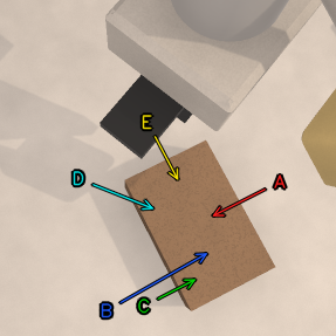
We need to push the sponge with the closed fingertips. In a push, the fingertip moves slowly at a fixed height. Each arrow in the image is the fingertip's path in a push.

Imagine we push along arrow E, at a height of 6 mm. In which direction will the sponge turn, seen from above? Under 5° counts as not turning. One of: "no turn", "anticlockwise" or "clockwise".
no turn
